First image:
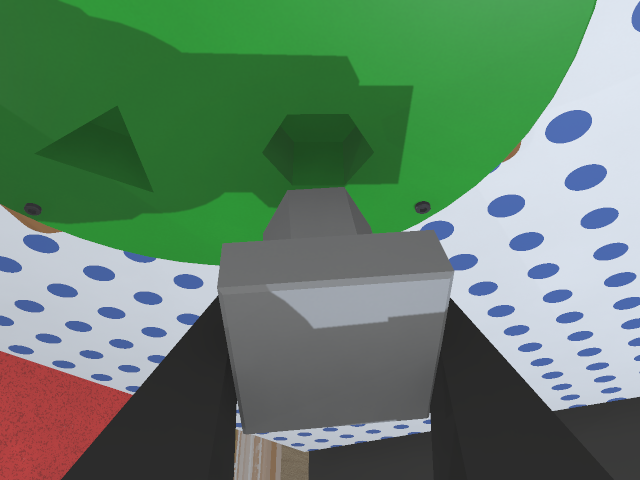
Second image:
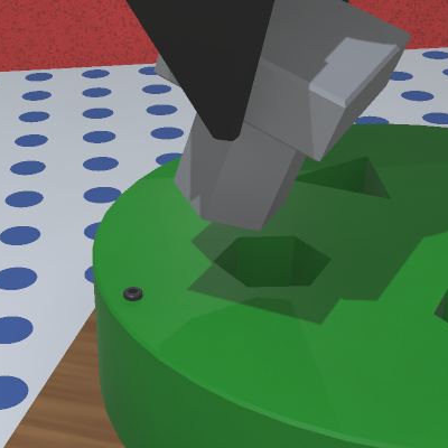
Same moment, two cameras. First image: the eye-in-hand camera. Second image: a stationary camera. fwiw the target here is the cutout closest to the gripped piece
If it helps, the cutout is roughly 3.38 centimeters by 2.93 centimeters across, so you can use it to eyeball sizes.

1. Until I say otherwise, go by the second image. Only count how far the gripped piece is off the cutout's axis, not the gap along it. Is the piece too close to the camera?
No.
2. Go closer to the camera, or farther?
Closer.
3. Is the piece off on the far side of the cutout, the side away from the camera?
Yes
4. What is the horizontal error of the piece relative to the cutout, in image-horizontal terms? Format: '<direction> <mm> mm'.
left 13.0 mm
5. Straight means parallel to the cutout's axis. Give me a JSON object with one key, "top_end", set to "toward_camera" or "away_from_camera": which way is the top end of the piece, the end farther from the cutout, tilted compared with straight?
{"top_end": "toward_camera"}
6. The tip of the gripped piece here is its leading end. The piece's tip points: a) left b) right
a
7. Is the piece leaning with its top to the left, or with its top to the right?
Top to the right
